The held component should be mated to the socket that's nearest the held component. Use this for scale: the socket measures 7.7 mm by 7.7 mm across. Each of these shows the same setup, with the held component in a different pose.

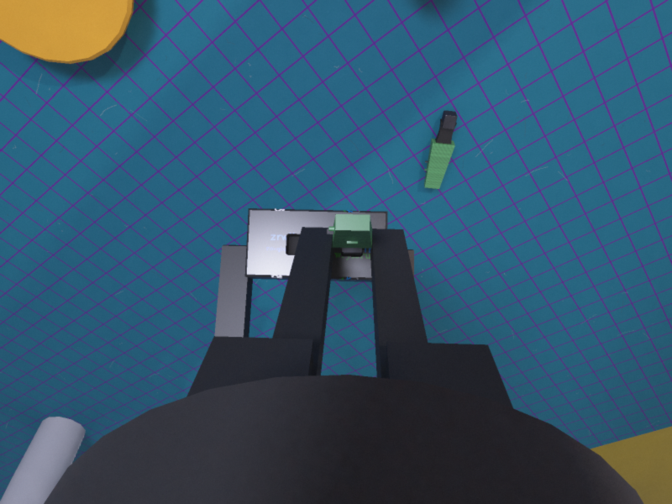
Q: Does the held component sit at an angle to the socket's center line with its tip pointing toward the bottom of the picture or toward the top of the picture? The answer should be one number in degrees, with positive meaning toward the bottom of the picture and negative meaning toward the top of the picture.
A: 0

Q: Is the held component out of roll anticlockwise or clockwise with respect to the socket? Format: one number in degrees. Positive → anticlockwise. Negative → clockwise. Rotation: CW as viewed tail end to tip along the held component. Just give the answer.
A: 0

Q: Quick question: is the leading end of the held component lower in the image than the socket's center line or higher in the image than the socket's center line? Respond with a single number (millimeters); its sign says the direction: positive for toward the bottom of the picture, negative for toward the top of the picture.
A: 0.0

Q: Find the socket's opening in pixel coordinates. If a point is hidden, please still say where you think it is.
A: (352, 245)

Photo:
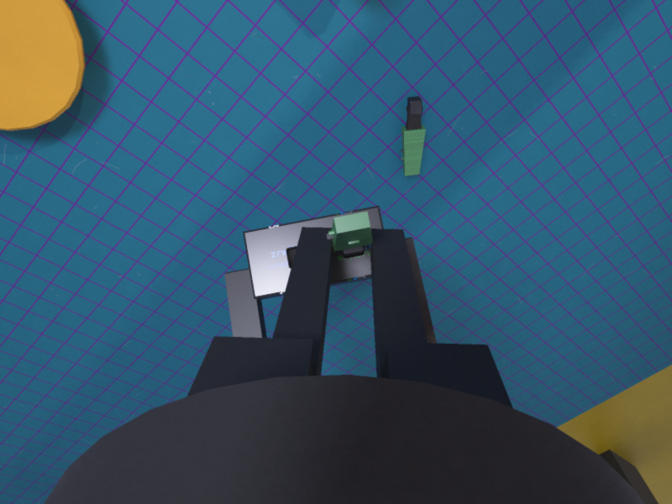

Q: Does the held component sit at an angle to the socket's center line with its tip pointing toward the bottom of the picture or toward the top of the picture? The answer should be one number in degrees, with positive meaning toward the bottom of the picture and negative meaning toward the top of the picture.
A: 0

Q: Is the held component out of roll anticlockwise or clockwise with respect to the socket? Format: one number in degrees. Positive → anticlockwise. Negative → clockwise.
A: 0

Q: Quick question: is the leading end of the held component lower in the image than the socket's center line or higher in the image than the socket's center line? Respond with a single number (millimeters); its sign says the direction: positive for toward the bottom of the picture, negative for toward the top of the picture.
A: 0.0

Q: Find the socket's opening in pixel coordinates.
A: (352, 246)
